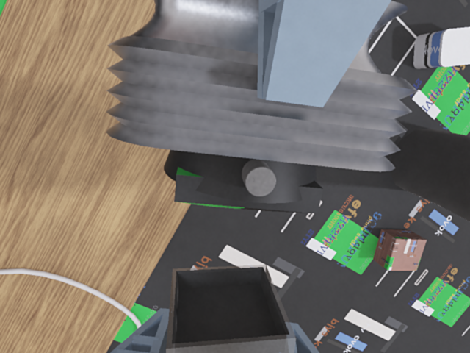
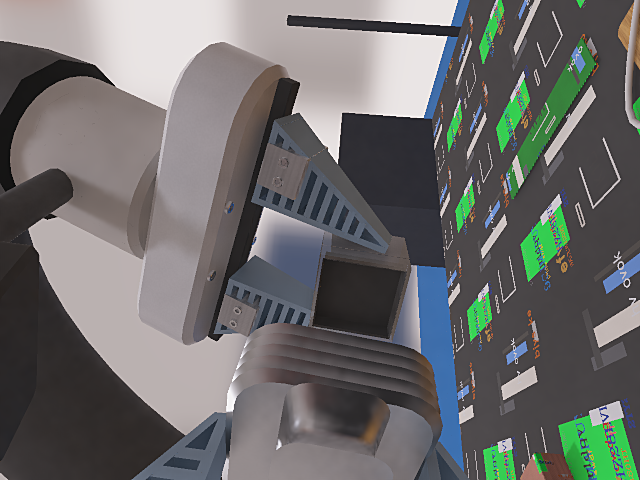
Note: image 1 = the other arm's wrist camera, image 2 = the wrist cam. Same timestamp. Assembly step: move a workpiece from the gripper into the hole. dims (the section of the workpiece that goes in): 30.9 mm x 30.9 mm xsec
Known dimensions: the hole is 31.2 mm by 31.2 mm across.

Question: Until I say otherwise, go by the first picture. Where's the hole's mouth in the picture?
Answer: [225, 298]
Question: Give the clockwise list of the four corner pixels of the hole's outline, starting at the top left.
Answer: [178, 271], [261, 268], [286, 332], [174, 341]
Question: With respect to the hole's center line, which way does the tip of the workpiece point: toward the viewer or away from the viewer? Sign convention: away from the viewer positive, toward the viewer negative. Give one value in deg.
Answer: -1
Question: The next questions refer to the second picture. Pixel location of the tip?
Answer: [331, 363]
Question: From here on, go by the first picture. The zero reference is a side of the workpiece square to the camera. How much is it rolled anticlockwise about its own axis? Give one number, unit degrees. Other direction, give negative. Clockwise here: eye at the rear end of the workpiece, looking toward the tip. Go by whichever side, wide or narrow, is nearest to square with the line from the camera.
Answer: 10
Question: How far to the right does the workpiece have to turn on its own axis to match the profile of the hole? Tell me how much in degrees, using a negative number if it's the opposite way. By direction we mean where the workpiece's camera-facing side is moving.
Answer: 2
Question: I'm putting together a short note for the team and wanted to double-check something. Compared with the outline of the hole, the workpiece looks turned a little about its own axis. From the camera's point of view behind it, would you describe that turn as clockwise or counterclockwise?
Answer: Clockwise
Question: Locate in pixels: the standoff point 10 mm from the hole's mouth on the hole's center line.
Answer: [226, 271]
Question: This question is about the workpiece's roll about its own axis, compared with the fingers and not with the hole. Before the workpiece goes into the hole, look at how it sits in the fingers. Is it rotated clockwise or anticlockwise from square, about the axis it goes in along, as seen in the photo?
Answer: It's rotated clockwise from square.
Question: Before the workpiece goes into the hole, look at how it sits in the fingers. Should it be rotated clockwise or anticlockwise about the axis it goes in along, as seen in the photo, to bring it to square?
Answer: It should be rotated anticlockwise.
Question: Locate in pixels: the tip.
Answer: [237, 199]
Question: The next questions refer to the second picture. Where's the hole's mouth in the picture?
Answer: [357, 300]
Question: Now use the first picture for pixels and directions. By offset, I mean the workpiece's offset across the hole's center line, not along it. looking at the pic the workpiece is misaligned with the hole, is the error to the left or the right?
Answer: to the right
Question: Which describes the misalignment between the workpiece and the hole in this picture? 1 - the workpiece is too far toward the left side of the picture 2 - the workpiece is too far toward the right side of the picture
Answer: 2
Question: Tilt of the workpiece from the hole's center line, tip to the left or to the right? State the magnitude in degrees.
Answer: Left, 5 deg
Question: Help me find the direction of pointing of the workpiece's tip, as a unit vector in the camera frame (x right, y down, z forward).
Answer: [-0.14, 0.95, 0.29]
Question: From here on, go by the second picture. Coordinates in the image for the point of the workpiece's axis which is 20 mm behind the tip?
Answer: [326, 417]
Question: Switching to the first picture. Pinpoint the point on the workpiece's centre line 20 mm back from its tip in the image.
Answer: [248, 122]
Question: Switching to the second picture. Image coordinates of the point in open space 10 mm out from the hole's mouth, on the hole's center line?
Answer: [357, 314]
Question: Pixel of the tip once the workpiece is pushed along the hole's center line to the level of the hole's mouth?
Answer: [337, 298]
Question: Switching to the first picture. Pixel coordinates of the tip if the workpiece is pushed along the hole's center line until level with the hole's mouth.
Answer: [231, 316]
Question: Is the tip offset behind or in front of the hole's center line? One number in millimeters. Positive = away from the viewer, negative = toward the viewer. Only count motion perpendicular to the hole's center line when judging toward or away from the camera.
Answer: -7.6
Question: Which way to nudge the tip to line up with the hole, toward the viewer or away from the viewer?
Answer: Away
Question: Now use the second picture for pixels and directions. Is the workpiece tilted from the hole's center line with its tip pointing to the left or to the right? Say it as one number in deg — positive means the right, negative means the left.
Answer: 1
